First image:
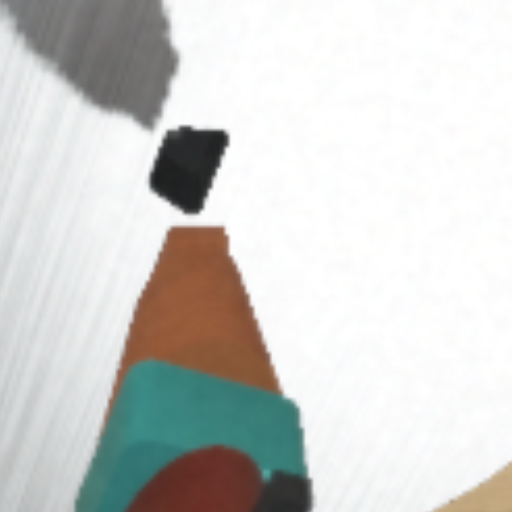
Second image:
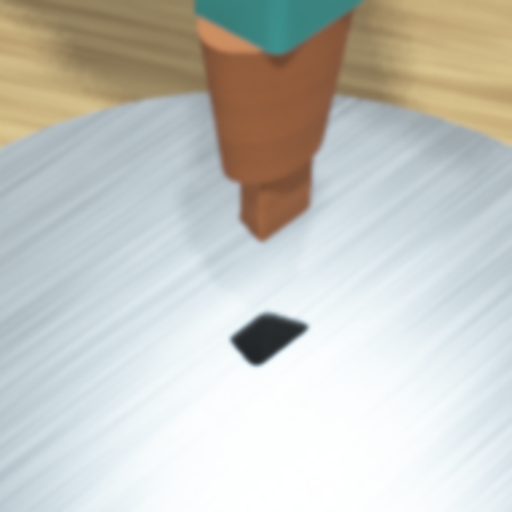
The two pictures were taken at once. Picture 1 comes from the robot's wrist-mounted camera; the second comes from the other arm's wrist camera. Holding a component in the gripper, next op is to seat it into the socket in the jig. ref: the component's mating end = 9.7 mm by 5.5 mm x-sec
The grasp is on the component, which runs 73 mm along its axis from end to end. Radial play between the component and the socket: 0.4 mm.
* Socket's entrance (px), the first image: (186, 166)
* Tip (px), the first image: (185, 258)
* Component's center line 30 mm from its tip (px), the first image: (185, 453)
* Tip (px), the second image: (270, 217)
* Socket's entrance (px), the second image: (265, 336)
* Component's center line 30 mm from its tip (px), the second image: (279, 10)
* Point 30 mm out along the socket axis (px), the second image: (273, 152)
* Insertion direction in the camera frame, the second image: [-0.01, 0.66, 0.75]
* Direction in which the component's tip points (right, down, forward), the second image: [-0.01, 0.66, 0.75]
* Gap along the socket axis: 19.9 mm
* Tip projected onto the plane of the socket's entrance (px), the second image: (265, 336)
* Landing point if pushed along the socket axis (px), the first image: (186, 166)
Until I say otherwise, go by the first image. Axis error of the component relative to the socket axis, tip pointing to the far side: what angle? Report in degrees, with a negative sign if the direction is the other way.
0
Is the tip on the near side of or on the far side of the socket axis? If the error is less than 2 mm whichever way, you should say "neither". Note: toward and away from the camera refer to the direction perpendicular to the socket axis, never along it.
neither
